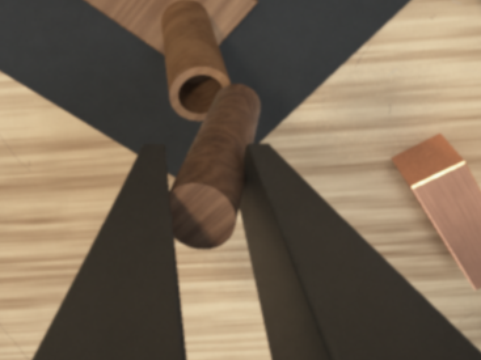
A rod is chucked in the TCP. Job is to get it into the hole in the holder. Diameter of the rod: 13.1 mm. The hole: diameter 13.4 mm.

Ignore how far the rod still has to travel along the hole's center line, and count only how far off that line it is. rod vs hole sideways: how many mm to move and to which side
9 mm, left
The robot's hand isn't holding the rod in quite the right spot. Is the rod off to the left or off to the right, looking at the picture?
It's off to the right.
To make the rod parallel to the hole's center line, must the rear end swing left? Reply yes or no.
no
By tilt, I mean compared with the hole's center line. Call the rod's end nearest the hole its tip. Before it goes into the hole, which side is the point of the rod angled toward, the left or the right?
It's angled toward the right.
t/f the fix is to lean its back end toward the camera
false
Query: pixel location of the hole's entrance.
x=200, y=94
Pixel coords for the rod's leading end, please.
x=236, y=105
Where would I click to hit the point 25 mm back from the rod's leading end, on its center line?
x=225, y=137
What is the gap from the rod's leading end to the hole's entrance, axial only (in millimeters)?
7
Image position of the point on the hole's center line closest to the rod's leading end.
x=203, y=106
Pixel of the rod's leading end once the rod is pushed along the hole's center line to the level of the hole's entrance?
x=232, y=93
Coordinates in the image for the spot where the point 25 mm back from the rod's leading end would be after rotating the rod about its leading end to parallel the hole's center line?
x=253, y=158
